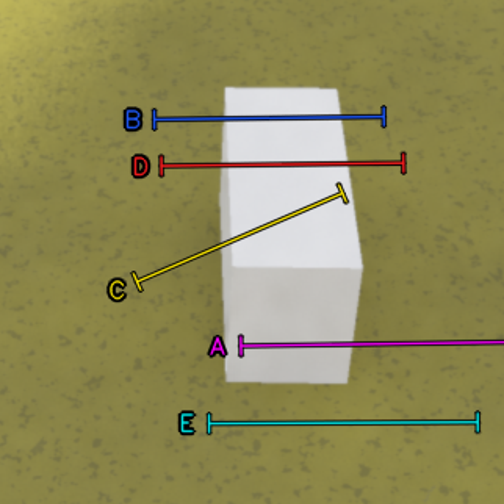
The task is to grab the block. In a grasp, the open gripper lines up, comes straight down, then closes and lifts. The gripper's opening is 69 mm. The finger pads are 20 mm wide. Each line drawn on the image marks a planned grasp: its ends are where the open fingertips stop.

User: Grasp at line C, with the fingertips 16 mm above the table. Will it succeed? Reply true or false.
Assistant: false
